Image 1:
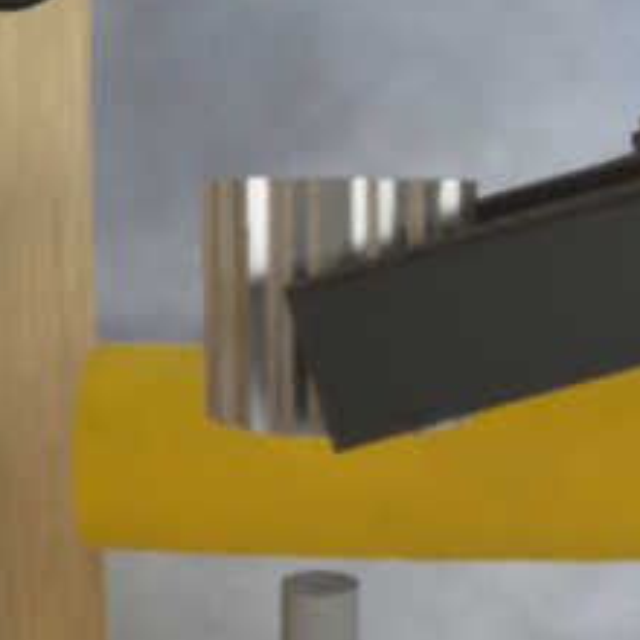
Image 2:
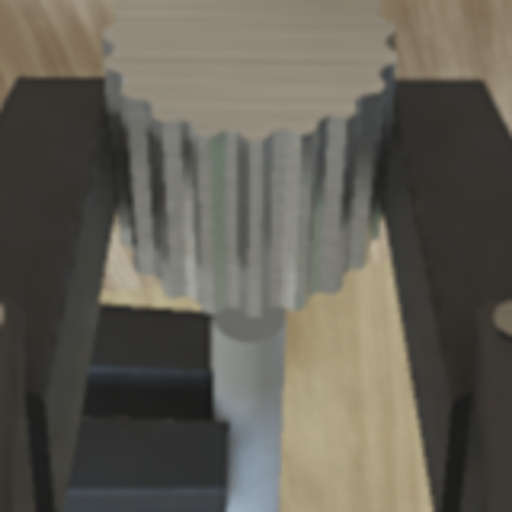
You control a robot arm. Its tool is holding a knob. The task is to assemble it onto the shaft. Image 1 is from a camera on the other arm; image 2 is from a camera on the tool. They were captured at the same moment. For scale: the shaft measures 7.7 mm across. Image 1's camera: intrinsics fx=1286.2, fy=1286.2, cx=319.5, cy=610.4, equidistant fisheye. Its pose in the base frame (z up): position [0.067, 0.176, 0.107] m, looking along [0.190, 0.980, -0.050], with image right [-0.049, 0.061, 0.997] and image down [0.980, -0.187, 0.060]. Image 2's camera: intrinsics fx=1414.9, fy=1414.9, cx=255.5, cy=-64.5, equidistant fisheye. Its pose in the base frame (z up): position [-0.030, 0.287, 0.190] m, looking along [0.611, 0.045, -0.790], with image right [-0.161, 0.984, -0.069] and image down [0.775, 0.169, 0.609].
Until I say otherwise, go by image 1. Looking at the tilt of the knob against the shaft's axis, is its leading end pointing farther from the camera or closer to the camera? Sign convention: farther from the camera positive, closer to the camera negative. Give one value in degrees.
0
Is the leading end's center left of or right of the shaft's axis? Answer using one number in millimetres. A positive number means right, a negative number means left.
2
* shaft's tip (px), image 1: (319, 582)
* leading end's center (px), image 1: (339, 410)
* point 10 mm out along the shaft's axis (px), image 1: (319, 483)
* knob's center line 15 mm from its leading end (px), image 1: (339, 251)
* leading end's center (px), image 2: (249, 215)
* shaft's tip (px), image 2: (249, 313)
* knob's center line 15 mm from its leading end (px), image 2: (249, 97)
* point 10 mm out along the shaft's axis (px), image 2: (249, 250)
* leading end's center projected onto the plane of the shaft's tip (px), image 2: (248, 327)
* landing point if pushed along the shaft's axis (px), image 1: (338, 583)
